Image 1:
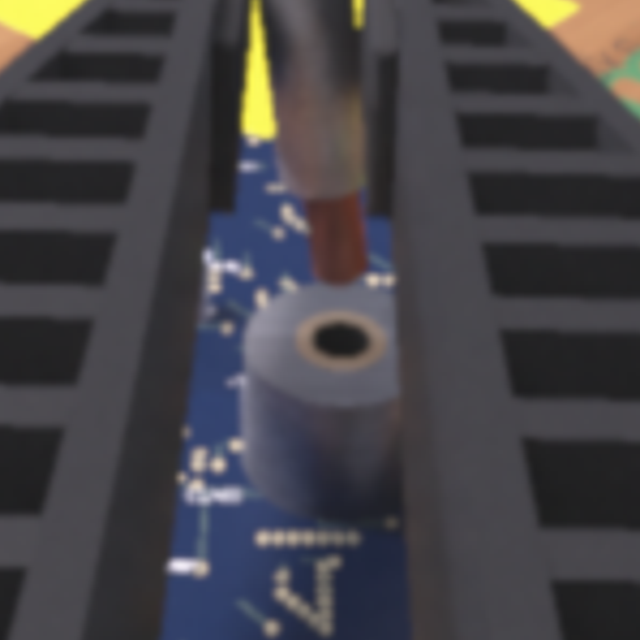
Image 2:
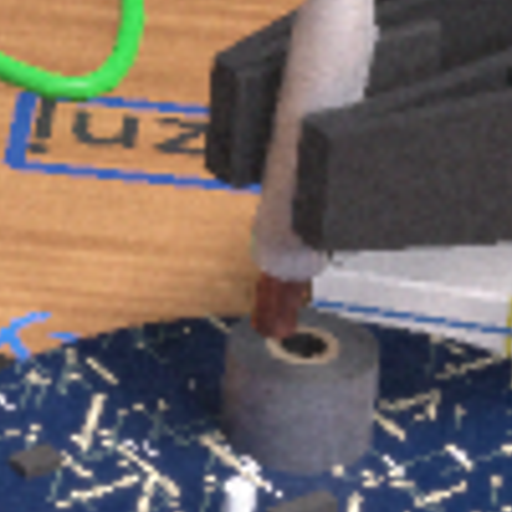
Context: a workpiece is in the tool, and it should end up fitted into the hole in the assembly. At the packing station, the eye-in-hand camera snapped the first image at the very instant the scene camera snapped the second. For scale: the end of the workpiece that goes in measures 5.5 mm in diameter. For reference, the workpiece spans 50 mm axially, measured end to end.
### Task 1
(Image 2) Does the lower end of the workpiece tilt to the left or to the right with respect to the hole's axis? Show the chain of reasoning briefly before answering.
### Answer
Lower end at [271, 329]
30 mm back along its center line: [315, 122]
If it were straight, that would be at [291, 103]
The difference has a component of 25.3 px to the right
At about 8.84 px/mm, that's 25.3 / 8.84 = 2.9 mm
Its back end leans asin(2.9 / 30) = 6° that way, so its lower end points to the left
Answer: Left
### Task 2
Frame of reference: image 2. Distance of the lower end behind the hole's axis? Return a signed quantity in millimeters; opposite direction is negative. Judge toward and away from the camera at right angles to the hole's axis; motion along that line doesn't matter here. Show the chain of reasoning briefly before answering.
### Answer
Image 2: lower end at [271, 329], hole at [303, 345]
Image 1: lower end at [341, 275], hole at [341, 340]
Let g be the gap along the axis, d the offset away from image 2's camera, and s the offset to the right in image 2
s ≈ -3.8 mm
In image 2 it looks 1.4 mm out along the axis: 0.86 g + 0.51 d = 1.4
In image 1 it looks 5.7 mm out along the axis: 0.81 g - 0.36 d - 0.46 s = 5.7
Solving: g = 3.5 mm, d = -3.1 mm
Answer: -3.1
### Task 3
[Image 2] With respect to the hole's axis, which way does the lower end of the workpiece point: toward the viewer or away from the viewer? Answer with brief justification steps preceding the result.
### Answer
If it were straight, the workpiece would be seen about 59° from end-on
It's seen about 53° from end-on
Its back end leans 59 - 53 = 6° toward the viewer, so its lower end points away from the viewer
Answer: Away
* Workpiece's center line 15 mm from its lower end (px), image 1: [323, 133]
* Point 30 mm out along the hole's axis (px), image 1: [352, 41]
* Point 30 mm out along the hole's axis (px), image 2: [323, 120]
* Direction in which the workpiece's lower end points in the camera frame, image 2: [-0.11, 0.85, 0.51]
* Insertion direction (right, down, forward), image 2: [-0.03, 0.92, 0.40]
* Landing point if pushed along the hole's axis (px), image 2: [269, 355]
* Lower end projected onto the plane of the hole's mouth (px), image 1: [340, 307]
